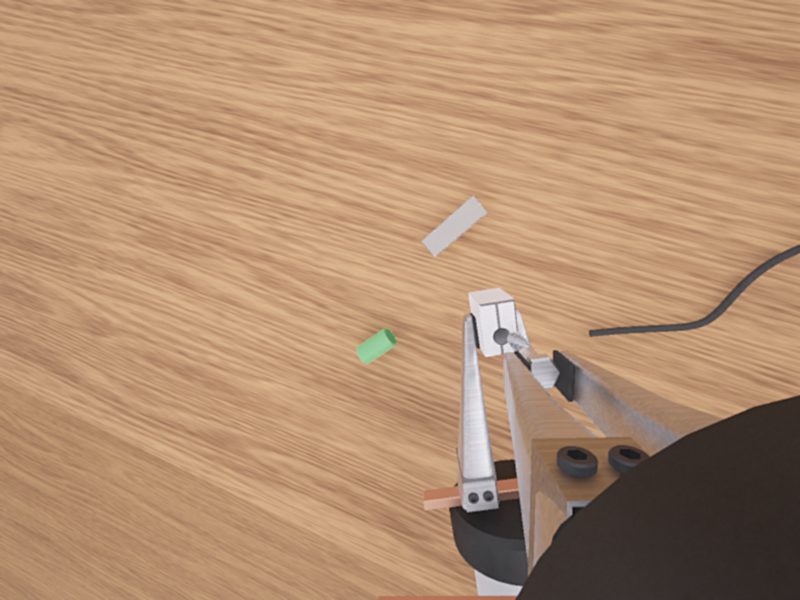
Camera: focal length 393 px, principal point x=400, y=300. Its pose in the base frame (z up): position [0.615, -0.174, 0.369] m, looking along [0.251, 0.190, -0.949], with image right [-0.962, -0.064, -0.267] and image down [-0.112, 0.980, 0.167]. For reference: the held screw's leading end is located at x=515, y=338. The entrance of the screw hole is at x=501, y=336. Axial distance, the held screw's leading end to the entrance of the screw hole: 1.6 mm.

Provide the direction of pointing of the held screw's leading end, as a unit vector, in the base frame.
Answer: [0.20, 0.00, -0.98]

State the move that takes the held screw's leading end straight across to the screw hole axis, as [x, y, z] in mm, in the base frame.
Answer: [6.2, -0.3, 1.5]

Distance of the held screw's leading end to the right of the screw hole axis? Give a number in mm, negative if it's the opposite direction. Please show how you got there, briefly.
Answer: Leading end at x=515, y=338, screw hole at x=501, y=336
Gap along the axis ≈ 1.6 mm
Pushed straight in, it lands at x=514, y=337
Its miss has a component of 12.7 px to the right
Scale that way ≈ 2.01 px/mm
Offset = 12.7 / 2.01 = 6.3 mm
Answer: 6.3

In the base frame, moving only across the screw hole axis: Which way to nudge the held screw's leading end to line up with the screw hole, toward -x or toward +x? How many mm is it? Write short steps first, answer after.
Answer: Move to the right ≈ -6.3 mm, along [-0.97, -0.06, -0.24]
Move toward the bottom of the picture ≈ -0.7 mm, along [-0.06, 1.00, -0.02]
x: -6.3 × -0.97 + -0.7 × -0.06 = 6.2 mm
Answer: +x, 6.2 mm

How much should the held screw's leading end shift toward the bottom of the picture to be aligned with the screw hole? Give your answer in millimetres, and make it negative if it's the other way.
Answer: -0.7
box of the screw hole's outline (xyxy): [492, 327, 511, 345]
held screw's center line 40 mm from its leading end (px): x=536, y=367
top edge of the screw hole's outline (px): x=502, y=327
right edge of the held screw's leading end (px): x=523, y=339
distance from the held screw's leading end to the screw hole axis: 6.3 mm
